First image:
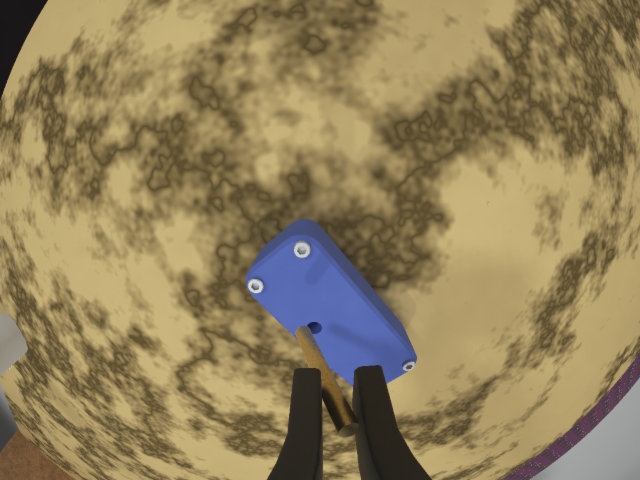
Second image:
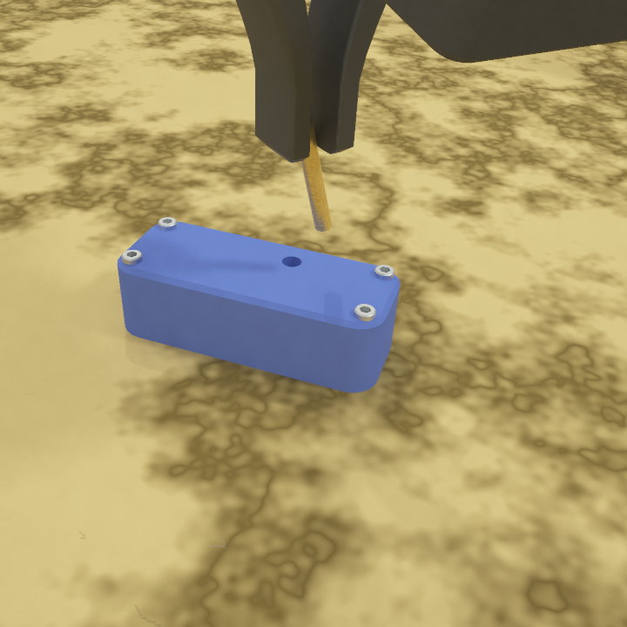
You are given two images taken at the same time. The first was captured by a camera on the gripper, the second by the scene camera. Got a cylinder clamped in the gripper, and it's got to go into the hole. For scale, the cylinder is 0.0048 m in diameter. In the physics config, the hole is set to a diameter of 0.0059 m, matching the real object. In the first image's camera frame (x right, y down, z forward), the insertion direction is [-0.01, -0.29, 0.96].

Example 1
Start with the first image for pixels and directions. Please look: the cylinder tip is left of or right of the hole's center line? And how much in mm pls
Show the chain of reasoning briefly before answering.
Tip at (302, 332), hole at (314, 328)
Gap along the axis ≈ 16.8 mm
Pushed straight in, it lands at (305, 304)
Its miss has a component of 10.2 px left
Scale that way ≈ 2.68 px/mm
Offset = 10.2 / 2.68 = 3.8 mm
So: left, 3.8 mm

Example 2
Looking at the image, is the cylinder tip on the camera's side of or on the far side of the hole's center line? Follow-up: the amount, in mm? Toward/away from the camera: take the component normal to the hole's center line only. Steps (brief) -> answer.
The first image: tip at (302, 332), hole at (314, 328)
The second image: tip at (323, 225), hole at (291, 261)
Let g be the gap along the axis, d the offset away from the first image's camera, and s the offset to the right in the first image
s ≈ -3.8 mm
In the first image it looks 1.4 mm out along the axis: 0.59 g + 0.81 d + 0.02 s = 1.4
In the second image it looks 10.3 mm out along the axis: 0.85 g + 0.47 d - 0.25 s = 10.3
Solving: g = 16.7 mm, d = -10.4 mm
So: camera's side, 10.4 mm

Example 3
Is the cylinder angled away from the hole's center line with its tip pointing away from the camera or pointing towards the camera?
away

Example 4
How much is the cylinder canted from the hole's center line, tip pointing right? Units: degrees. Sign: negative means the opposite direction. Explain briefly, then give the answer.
Tip at (302, 332)
30 mm back along its center line: (334, 400)
If it were straight, that would be at (296, 408)
The difference has a component of 37.5 px right
At about 4.48 px/mm, that's 37.5 / 4.48 = 8.4 mm
Its rear end leans asin(8.4 / 30) = 16° that way, so its tip points left
So: -16
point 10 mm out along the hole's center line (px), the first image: (313, 344)
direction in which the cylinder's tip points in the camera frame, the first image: [-0.29, -0.22, 0.93]
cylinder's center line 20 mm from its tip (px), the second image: (311, 166)
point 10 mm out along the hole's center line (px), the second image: (292, 232)
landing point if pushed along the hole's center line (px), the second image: (319, 276)

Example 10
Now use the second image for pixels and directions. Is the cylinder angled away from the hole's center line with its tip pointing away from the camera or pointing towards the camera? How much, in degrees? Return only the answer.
away, 12°

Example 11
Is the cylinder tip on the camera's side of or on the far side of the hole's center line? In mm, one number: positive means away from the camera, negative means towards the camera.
-7.2

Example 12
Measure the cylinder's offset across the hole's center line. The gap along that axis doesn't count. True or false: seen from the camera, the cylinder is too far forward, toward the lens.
True

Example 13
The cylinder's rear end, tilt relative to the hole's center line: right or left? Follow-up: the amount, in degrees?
left, 12°
